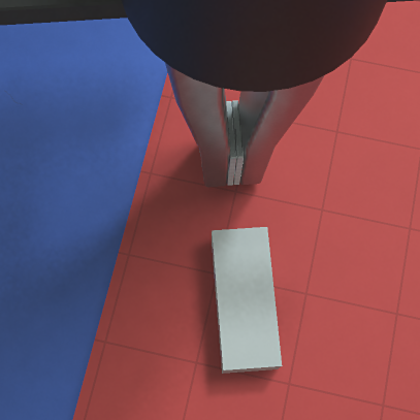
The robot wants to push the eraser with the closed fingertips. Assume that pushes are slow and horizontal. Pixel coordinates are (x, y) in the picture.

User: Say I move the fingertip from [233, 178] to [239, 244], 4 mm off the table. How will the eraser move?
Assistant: It slides along with almost no turn.
